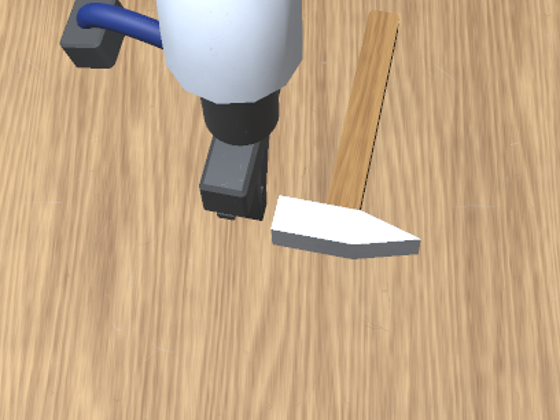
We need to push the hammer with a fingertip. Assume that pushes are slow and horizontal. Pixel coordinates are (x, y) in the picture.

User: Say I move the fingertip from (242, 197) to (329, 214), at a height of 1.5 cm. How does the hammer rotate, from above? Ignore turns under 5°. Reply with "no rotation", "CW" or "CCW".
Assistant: no rotation
